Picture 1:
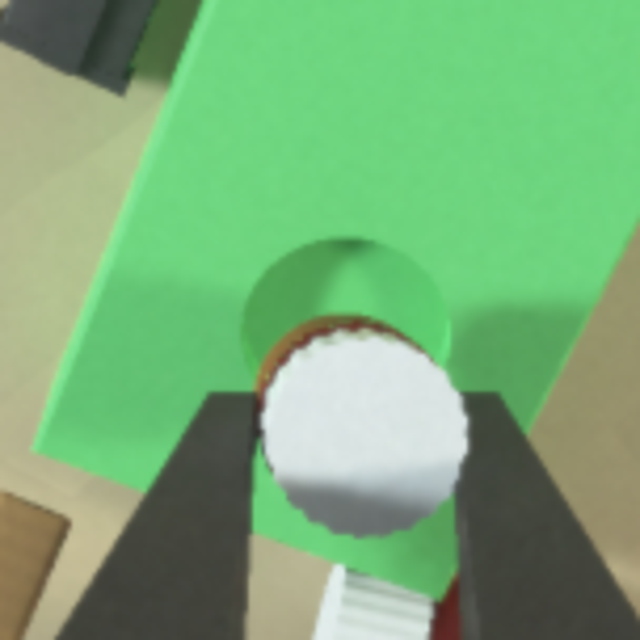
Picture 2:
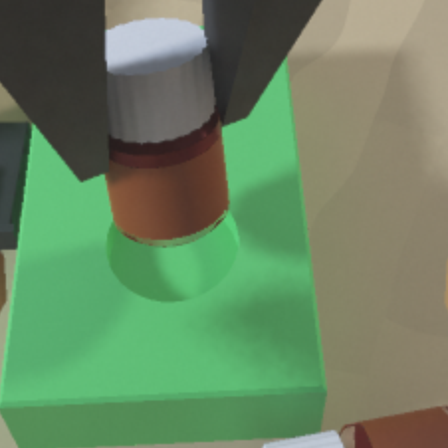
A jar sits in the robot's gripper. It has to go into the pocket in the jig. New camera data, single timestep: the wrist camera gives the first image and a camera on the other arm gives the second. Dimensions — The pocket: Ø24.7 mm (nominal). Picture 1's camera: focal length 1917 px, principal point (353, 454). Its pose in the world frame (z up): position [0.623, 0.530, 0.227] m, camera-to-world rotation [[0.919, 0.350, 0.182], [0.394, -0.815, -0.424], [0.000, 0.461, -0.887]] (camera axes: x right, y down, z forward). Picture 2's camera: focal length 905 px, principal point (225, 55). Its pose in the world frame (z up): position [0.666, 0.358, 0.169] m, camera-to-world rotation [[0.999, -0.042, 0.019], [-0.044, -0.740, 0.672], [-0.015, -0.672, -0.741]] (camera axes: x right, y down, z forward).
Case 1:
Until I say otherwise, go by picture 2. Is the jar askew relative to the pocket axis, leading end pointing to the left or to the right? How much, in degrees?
2 degrees right

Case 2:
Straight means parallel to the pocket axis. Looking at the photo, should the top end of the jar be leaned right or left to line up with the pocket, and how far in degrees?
Right, 2°

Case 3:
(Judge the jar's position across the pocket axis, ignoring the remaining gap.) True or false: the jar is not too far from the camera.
True

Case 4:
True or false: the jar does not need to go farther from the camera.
False

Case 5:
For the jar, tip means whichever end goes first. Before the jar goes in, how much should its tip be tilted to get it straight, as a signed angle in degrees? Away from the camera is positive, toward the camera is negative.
+20°

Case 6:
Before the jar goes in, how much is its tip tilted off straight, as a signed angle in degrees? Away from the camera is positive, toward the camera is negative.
-20°
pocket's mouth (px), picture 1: (345, 335)
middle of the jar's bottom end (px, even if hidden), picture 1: (342, 402)
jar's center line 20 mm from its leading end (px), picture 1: (356, 422)
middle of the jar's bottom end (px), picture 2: (172, 216)
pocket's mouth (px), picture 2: (172, 240)
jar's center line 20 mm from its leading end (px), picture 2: (157, 119)
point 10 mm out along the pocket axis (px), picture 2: (169, 211)
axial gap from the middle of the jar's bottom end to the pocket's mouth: 12.4 mm
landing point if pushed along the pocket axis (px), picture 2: (176, 252)
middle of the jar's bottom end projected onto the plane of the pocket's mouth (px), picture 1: (343, 356)

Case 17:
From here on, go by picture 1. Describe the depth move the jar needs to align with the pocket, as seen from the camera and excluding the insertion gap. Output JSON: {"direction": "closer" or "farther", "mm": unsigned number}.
{"direction": "closer", "mm": 2.6}
